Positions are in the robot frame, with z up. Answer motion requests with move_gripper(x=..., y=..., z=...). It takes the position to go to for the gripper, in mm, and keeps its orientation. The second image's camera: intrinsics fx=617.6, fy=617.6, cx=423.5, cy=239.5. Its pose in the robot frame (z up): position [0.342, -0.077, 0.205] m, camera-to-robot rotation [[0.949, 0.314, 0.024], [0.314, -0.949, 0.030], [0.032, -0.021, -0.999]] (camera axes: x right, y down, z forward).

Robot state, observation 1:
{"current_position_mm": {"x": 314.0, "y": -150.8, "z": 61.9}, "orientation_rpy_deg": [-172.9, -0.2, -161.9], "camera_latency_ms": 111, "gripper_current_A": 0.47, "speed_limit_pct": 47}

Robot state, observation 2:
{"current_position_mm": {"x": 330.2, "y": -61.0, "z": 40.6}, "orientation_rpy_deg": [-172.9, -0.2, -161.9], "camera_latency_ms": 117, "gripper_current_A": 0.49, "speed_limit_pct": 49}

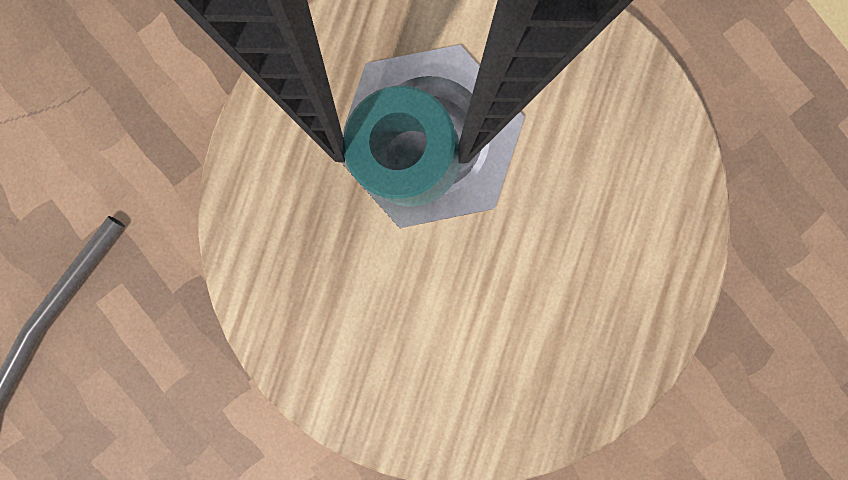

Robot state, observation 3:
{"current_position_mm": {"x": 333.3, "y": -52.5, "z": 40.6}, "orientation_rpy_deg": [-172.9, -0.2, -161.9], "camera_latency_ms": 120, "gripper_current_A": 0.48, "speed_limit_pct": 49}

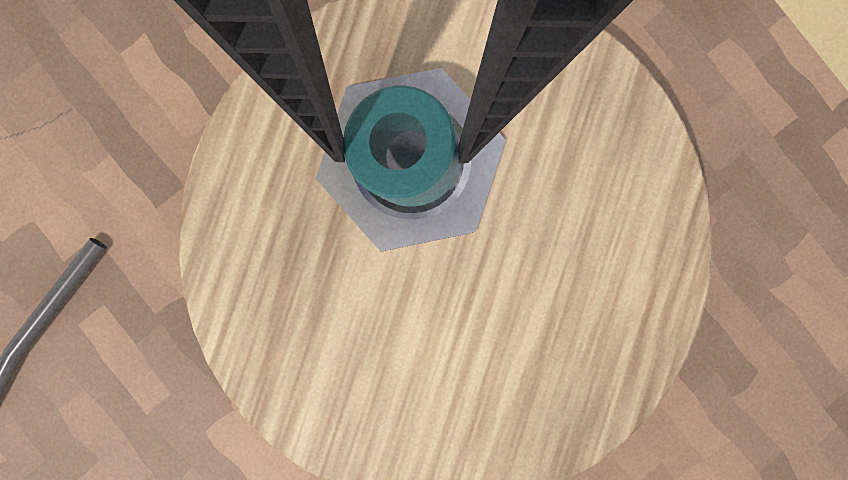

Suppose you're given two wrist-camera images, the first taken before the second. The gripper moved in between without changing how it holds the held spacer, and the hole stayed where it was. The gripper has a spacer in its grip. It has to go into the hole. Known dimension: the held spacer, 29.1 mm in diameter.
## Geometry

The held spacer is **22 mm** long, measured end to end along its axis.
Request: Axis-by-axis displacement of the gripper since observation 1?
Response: {"x": 19.3, "y": 98.3, "z": -21.3}
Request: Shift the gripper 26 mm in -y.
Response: move_gripper(x=333.3, y=-78.5, z=40.6)
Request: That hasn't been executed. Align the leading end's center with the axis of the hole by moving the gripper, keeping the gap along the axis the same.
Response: move_gripper(x=333.2, y=-52.4, z=40.6)
